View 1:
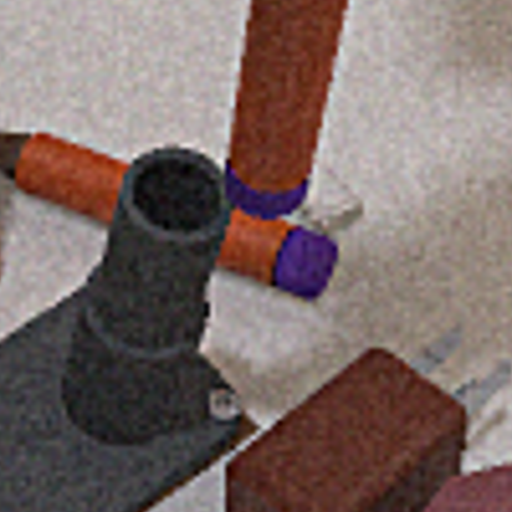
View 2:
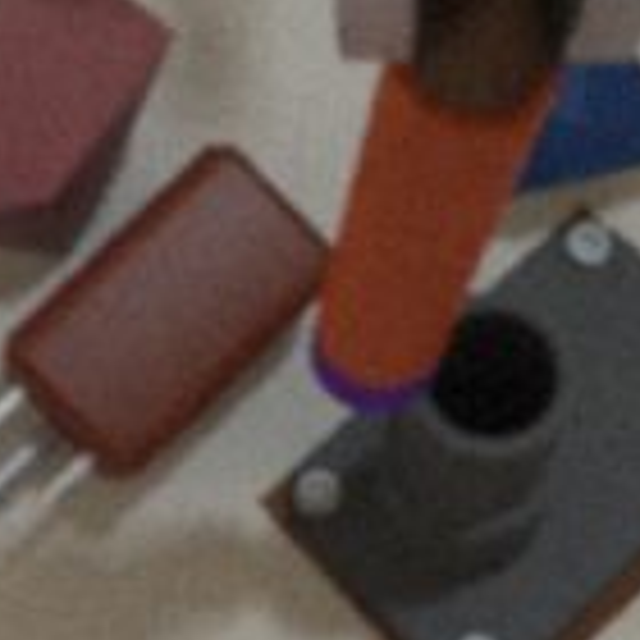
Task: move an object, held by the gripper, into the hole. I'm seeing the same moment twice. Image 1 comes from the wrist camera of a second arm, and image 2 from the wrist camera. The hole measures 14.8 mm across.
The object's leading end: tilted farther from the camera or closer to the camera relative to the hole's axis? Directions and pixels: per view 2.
closer
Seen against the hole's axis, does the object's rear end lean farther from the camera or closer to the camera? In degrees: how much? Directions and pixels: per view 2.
5° farther
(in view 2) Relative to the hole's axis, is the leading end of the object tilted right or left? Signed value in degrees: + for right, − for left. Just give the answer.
-5
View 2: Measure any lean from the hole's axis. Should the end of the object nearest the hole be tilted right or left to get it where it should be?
right
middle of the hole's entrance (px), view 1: (178, 194)
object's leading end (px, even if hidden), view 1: (265, 185)
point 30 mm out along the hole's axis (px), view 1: (209, 86)
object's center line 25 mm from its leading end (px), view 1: (280, 103)
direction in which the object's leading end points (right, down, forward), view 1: [-0.07, 0.46, 0.88]
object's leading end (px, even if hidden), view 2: (371, 355)
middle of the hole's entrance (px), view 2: (491, 373)
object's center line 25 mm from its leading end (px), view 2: (400, 270)
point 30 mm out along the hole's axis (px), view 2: (511, 293)
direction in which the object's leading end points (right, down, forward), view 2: [-0.11, 0.32, 0.94]
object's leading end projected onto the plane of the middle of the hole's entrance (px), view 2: (370, 370)
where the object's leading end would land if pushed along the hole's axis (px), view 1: (258, 205)
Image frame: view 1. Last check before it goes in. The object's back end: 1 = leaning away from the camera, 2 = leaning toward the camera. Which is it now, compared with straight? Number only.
2
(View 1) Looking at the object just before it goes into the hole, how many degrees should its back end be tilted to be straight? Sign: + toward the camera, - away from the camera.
-5°
